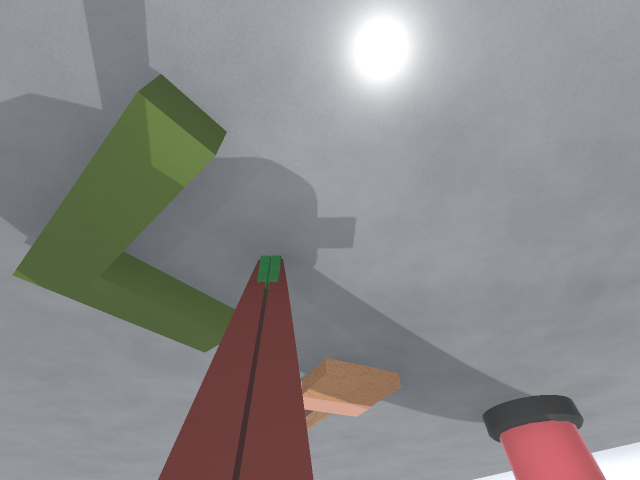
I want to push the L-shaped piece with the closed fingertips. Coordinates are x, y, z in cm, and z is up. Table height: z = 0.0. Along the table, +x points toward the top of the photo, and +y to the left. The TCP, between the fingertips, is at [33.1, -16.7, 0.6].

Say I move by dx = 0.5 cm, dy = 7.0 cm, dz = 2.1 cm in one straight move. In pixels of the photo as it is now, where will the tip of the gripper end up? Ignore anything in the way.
[107, 297]

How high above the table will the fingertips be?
2.7 cm

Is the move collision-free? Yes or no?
Yes
